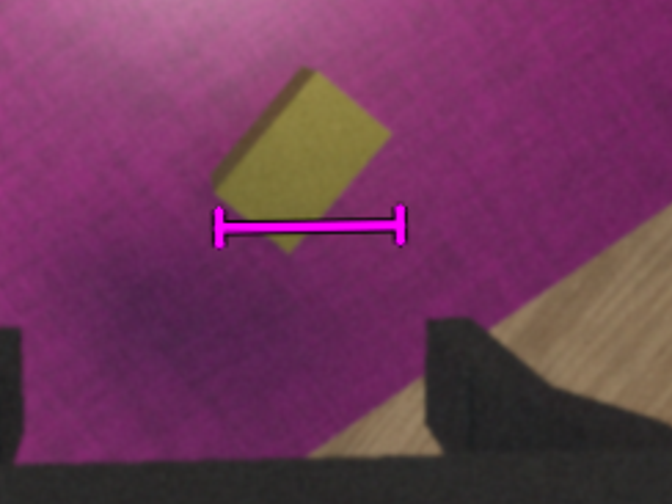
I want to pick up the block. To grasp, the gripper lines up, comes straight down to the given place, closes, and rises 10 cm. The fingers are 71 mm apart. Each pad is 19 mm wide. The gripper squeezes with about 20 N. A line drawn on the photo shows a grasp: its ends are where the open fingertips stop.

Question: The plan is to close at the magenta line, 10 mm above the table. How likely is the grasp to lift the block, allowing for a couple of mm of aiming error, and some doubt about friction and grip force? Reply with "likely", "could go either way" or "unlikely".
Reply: unlikely
